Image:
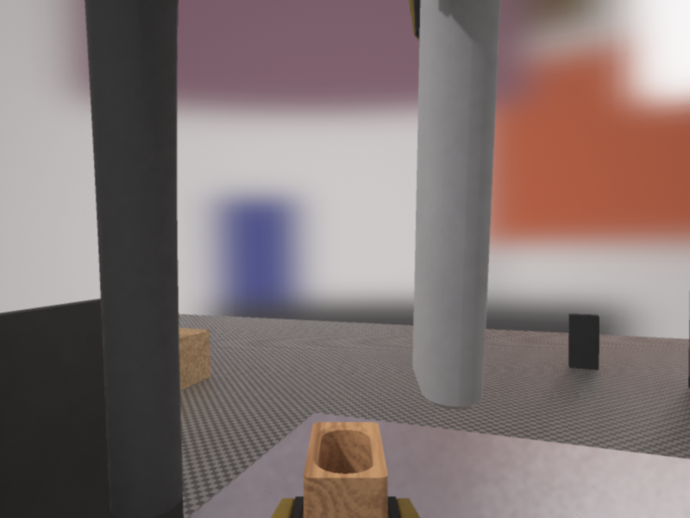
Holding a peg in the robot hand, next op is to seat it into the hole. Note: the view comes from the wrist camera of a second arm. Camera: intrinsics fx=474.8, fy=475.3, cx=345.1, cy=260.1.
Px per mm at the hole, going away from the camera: 2.4
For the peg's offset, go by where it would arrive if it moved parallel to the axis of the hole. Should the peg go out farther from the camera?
Yes
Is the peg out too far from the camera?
No
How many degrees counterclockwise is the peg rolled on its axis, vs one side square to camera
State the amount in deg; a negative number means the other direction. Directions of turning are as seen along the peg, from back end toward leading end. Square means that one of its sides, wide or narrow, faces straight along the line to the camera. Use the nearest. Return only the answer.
12
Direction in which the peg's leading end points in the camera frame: [0.00, 0.99, 0.15]
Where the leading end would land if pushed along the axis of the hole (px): (443, 492)
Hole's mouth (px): (345, 446)
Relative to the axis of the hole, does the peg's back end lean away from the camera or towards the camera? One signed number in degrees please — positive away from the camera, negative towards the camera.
-6
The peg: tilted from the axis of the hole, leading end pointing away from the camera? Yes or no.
Yes
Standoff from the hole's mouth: 16 mm
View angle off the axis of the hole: 66°
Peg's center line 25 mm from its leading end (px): (450, 214)
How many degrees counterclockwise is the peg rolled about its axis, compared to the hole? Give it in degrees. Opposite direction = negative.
0
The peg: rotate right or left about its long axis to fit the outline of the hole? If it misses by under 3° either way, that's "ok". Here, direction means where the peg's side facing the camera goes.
ok
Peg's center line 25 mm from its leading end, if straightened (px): (446, 214)
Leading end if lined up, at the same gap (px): (345, 357)
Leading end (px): (444, 384)
